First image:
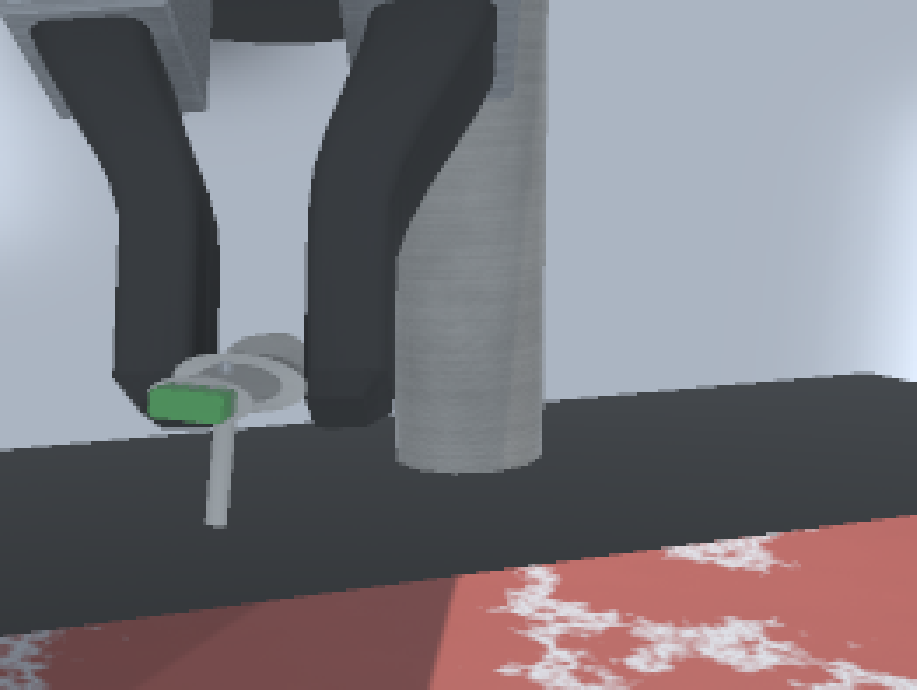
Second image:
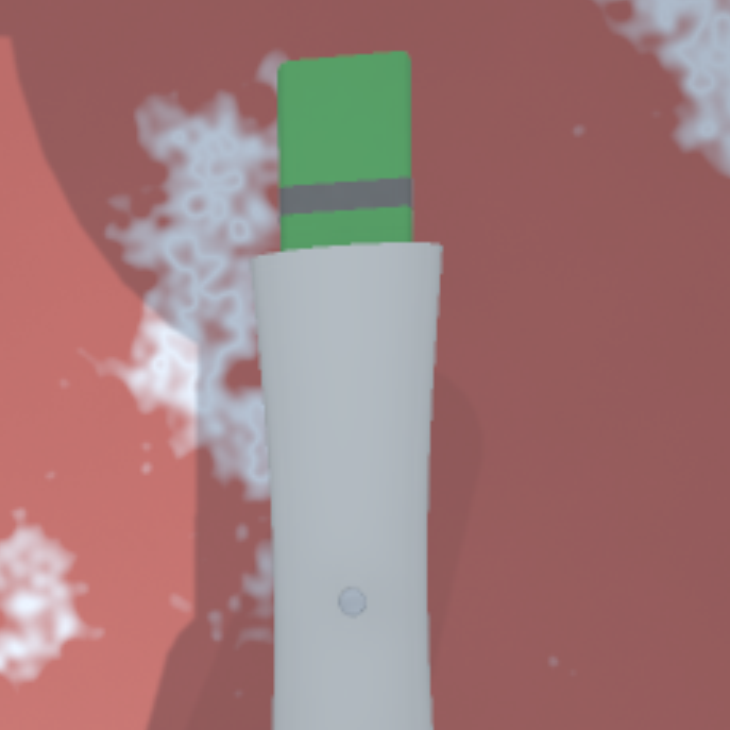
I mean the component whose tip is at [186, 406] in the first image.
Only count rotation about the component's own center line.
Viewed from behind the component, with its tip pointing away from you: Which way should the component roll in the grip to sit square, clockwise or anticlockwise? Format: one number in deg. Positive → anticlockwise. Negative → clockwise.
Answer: -7

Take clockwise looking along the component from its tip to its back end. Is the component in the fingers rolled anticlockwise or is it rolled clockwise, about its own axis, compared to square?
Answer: Clockwise
